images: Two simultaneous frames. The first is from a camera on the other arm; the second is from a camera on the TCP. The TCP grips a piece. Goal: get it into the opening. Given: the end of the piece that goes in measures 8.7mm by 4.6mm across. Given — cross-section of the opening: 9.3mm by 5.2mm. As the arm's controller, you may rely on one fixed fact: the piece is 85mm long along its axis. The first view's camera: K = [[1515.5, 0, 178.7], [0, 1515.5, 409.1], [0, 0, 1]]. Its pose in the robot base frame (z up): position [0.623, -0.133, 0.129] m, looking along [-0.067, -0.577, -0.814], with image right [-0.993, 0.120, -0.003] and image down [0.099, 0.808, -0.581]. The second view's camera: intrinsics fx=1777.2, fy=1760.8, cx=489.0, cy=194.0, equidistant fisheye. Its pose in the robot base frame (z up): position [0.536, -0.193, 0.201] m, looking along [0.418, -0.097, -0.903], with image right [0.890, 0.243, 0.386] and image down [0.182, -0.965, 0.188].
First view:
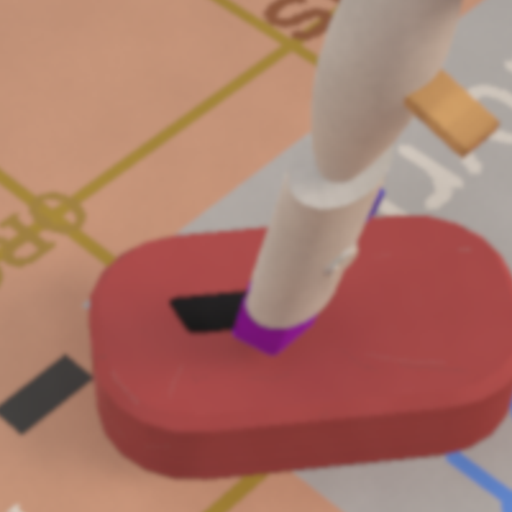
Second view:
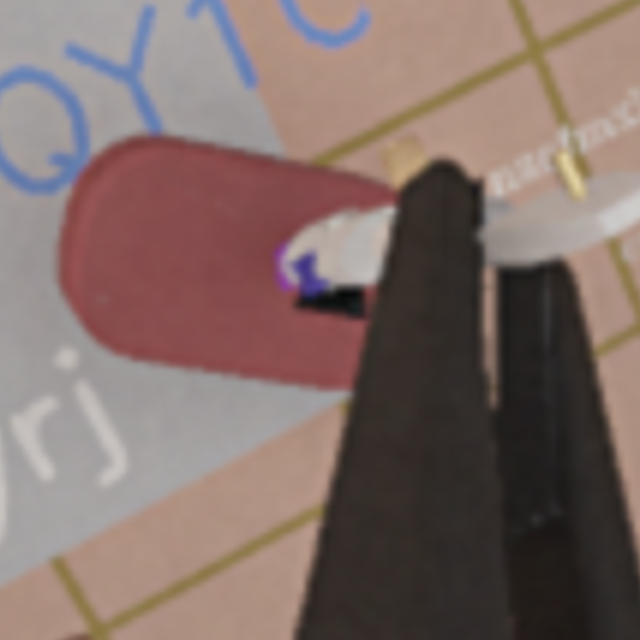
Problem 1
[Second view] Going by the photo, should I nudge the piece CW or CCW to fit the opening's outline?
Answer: Nudge it 37° CW.

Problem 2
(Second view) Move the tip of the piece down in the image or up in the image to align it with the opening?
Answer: down

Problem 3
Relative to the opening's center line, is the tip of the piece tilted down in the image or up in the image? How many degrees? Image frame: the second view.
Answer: 15 degrees down

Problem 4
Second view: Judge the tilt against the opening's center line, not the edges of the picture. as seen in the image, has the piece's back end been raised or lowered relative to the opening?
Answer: it's been raised.
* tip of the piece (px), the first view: (277, 324)
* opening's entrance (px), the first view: (216, 312)
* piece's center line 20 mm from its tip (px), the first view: (315, 227)
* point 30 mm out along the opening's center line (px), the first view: (222, 88)
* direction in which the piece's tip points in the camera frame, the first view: [-0.10, 0.37, 0.92]
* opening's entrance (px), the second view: (334, 294)
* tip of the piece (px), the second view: (305, 256)
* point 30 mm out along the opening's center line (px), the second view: (425, 364)
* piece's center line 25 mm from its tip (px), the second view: (372, 246)
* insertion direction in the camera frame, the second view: [-0.39, -0.19, 0.90]
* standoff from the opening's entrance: 2.5 mm
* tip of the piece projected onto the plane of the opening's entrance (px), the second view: (299, 251)
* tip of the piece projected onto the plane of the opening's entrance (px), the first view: (276, 340)
